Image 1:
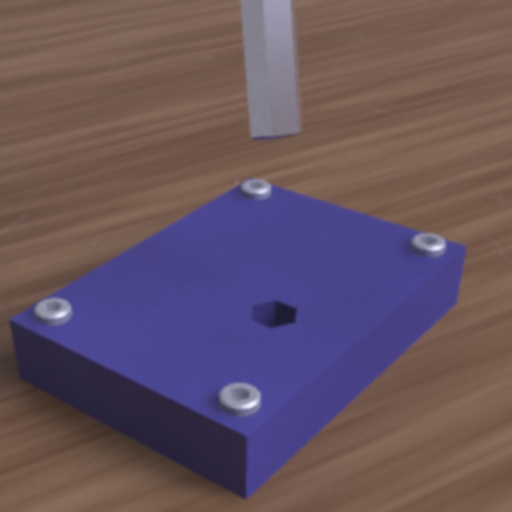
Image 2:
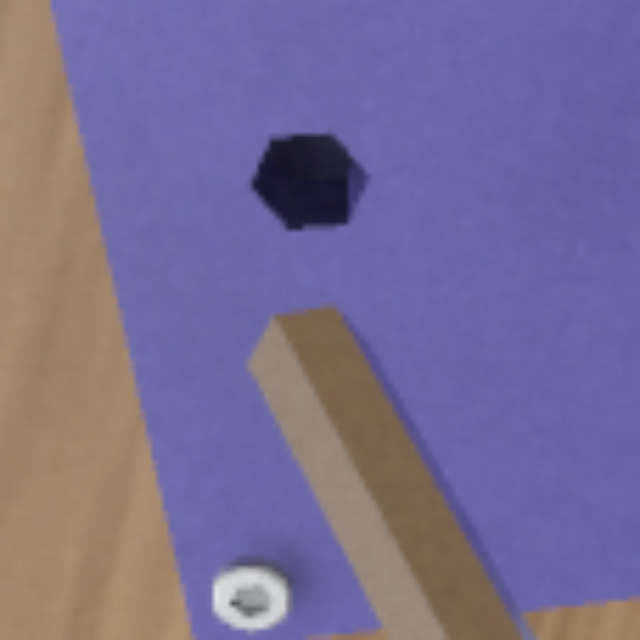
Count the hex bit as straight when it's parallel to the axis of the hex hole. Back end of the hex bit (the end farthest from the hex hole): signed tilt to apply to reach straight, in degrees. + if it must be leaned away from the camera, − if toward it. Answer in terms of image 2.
-9°

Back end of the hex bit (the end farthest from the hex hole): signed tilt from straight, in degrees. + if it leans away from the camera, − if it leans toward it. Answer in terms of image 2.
9°

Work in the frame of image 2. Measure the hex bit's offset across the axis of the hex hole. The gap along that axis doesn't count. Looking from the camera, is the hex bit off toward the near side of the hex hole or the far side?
Near side

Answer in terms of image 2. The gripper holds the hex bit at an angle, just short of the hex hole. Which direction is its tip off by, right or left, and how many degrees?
Left, 17 degrees

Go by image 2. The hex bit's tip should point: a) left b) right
b

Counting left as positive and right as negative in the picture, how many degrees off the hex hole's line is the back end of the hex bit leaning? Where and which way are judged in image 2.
-17°

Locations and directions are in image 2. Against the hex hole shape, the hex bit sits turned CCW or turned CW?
CW
